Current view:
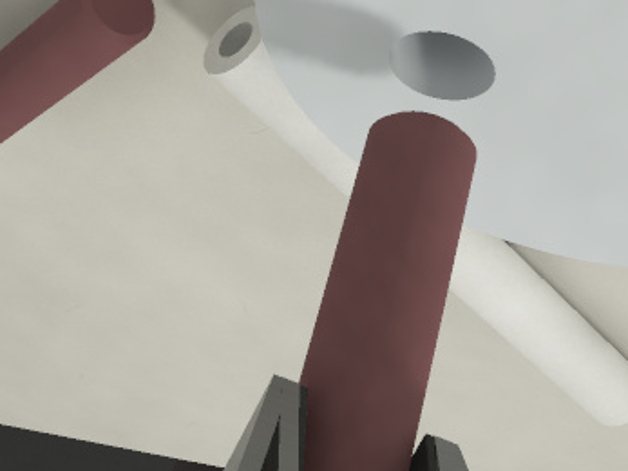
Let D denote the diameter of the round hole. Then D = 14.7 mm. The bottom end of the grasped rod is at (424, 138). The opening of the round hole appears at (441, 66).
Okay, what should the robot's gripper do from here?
It's lined up and straight, so guide it straight in.
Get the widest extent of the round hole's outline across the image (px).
109 px
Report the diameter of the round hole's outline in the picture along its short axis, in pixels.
65 px
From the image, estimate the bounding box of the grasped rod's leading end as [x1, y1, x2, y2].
[379, 110, 469, 165]
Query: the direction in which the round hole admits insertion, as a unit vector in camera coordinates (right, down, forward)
[0.24, -0.80, 0.56]
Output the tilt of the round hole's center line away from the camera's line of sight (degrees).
53 deg
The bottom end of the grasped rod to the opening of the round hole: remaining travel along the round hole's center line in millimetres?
12.1 mm
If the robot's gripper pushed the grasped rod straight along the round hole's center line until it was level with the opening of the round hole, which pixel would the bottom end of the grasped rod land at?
(441, 66)
